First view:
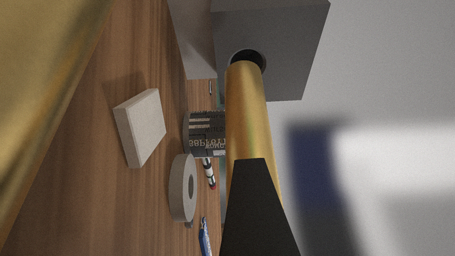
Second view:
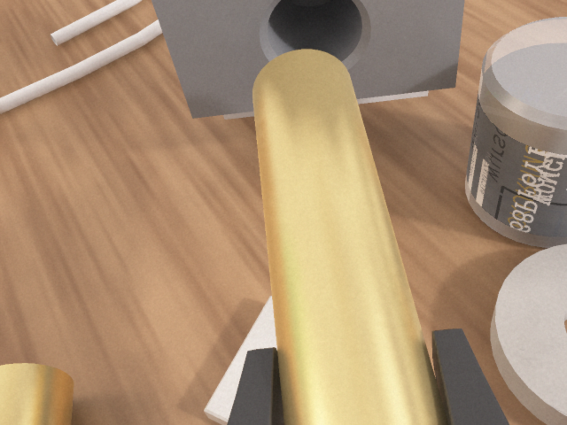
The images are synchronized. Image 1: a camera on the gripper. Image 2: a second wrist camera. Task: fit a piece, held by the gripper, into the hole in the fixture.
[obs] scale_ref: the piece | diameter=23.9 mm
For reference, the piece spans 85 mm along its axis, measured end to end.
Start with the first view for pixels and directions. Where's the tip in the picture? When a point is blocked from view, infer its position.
[242, 75]

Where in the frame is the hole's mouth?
[246, 66]

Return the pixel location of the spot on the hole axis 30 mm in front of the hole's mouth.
[250, 93]

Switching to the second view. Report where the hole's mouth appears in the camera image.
[315, 35]

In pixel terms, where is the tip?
[302, 92]

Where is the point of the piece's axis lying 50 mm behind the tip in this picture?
[334, 261]

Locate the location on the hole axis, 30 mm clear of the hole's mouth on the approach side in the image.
[320, 113]

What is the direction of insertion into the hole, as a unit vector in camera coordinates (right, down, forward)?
[-0.01, -0.77, 0.64]

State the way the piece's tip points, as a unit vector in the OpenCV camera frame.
[-0.10, -0.76, 0.65]

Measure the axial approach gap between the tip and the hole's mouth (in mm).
17 mm

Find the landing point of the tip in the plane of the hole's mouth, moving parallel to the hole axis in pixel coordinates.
[300, 51]

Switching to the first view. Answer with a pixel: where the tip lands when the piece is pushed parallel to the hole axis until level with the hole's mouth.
[241, 61]

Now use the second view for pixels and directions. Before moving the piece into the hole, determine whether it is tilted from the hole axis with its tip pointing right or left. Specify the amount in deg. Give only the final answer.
left, 5°

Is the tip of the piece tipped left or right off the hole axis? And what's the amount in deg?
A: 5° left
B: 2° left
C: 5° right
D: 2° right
A

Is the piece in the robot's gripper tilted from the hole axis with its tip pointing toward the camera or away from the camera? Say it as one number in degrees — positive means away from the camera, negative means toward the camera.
0

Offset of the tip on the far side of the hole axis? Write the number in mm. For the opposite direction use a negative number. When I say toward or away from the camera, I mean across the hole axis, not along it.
4

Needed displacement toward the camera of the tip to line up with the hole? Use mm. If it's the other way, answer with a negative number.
4

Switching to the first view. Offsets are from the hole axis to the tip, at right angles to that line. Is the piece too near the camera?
Yes

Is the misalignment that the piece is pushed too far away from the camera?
No

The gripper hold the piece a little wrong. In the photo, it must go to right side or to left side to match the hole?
Right side

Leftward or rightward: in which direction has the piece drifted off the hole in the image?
Leftward
